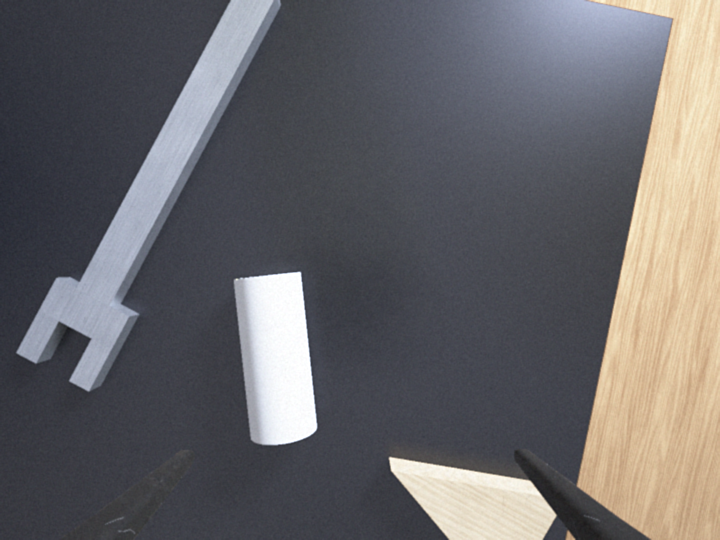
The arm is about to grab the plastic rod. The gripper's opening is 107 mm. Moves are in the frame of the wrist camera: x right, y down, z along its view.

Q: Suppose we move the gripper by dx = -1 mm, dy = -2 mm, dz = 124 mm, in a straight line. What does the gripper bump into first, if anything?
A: The plastic rod

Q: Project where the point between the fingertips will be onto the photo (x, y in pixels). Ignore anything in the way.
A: [354, 370]

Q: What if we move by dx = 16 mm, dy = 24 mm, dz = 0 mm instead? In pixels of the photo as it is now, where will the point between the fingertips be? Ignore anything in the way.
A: [404, 528]

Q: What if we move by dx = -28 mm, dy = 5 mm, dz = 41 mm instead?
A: [290, 428]

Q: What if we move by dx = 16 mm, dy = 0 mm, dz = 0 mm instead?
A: [401, 455]

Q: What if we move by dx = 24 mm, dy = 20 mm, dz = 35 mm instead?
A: [414, 468]

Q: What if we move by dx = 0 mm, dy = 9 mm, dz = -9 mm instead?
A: [354, 496]

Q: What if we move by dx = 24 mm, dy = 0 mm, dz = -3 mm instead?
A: [428, 459]

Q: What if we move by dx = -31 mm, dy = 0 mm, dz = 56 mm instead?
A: [287, 406]
